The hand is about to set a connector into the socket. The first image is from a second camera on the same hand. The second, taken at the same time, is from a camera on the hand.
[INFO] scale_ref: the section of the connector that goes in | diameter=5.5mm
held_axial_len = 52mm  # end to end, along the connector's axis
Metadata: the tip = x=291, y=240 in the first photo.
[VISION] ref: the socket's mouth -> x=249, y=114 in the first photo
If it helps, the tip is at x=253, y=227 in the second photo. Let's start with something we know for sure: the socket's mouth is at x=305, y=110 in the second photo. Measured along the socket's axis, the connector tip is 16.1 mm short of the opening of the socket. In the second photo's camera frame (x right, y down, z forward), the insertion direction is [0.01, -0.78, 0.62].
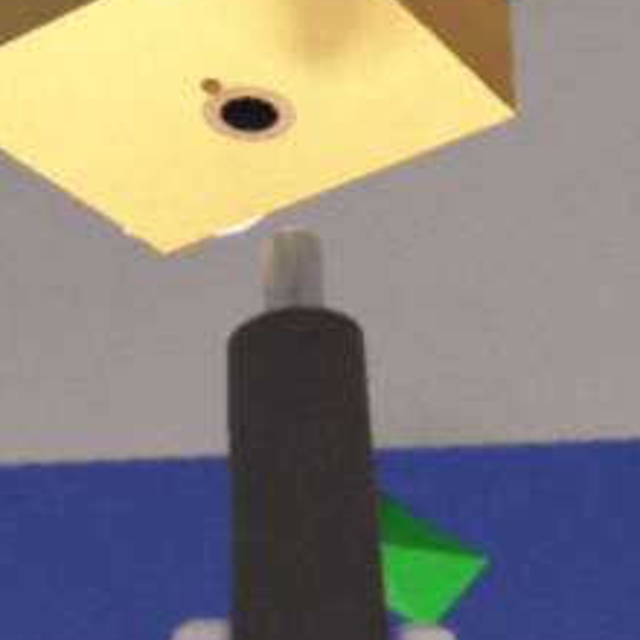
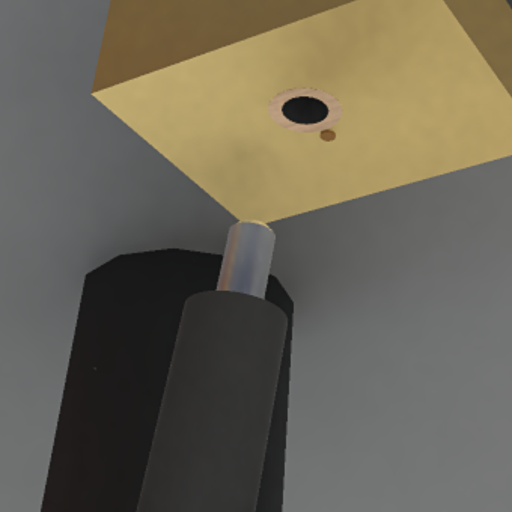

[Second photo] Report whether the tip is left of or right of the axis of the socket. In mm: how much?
left, 5.2 mm

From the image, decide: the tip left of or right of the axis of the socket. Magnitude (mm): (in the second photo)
left, 5.2 mm

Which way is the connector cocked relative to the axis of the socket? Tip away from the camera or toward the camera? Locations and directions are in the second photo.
toward

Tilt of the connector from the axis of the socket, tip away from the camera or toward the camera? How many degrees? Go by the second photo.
toward, 3°

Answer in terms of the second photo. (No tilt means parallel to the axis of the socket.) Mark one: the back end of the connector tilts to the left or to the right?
left

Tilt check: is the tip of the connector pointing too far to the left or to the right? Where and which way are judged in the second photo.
right

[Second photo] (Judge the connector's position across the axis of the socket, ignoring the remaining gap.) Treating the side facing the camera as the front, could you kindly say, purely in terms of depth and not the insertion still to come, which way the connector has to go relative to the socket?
Toward the front

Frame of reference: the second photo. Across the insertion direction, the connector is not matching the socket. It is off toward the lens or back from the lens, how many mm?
Back from the lens, 2.2 mm.

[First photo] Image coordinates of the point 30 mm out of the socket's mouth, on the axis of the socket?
x=222, y=391

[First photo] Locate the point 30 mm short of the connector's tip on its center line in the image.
x=306, y=555

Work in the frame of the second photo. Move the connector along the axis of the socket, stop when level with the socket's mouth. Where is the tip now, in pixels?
x=263, y=117

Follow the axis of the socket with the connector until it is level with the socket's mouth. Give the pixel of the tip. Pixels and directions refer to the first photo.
x=300, y=100
